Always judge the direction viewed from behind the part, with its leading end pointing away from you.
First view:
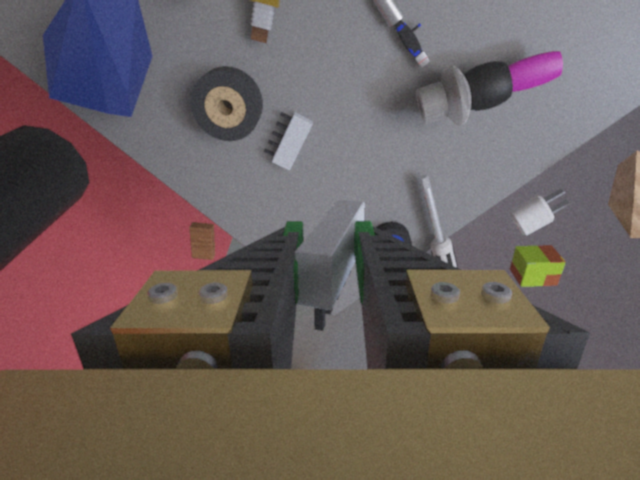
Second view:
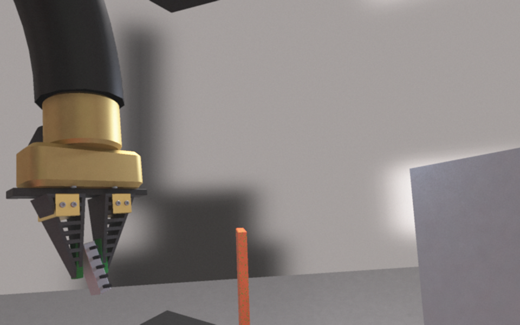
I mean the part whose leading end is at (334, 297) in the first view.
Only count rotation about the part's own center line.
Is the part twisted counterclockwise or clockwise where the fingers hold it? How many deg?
15° clockwise
